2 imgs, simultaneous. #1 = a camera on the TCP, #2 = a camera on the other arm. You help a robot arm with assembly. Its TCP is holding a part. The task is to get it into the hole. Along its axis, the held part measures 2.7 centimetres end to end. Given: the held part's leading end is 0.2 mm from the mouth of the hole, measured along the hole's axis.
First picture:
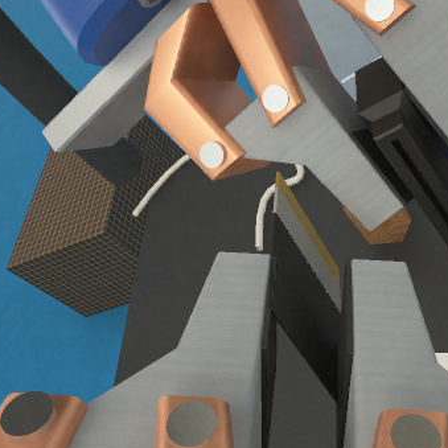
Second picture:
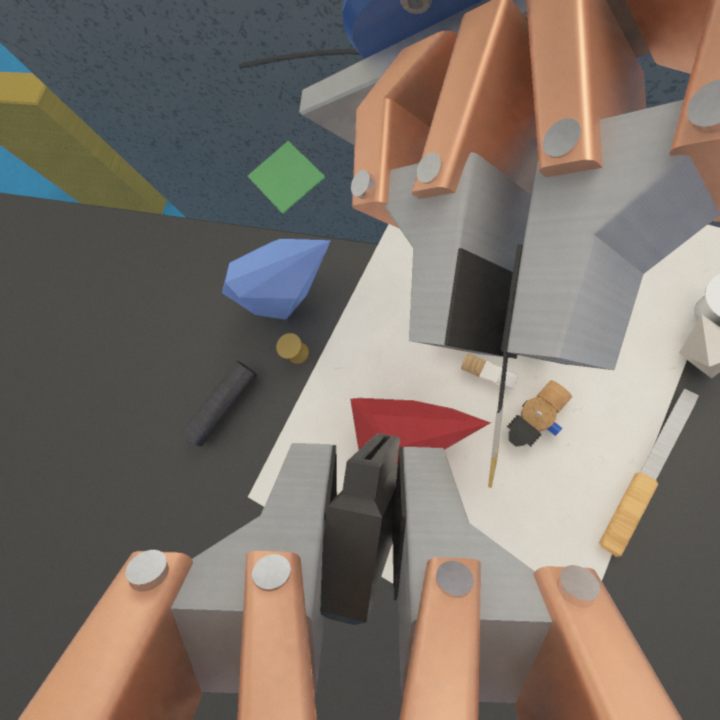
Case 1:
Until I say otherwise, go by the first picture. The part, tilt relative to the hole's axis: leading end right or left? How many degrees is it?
left, 2°

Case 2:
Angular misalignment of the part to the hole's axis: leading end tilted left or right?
left

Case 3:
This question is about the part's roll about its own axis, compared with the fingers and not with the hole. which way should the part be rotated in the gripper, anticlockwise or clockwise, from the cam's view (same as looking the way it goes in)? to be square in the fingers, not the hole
clockwise

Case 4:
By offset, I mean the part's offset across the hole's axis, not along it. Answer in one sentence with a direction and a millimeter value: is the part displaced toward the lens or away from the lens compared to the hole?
It is displaced 4 mm away from the lens.

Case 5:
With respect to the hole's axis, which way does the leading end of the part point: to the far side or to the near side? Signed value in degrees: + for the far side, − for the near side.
0

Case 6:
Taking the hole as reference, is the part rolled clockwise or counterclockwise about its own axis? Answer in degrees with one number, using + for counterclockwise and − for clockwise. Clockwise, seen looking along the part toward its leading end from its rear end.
-7
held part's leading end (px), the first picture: [309, 223]
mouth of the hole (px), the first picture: [430, 194]
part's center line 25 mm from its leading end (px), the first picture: [309, 349]
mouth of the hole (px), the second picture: [377, 445]
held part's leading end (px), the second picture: [493, 471]
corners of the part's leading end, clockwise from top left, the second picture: [494, 459], [497, 460], [491, 487], [487, 486]
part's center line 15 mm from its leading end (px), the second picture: [504, 376]
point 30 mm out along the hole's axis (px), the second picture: [402, 274]
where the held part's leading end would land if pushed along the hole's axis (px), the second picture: [493, 473]
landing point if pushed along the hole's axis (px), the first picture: [309, 222]

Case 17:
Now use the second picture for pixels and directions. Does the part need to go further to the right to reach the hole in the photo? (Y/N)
N

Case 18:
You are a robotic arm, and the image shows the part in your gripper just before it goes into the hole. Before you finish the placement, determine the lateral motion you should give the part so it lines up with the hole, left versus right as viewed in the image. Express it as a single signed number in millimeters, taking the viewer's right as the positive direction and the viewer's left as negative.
-19 mm

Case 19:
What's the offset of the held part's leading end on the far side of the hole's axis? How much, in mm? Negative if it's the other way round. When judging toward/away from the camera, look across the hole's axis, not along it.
-5
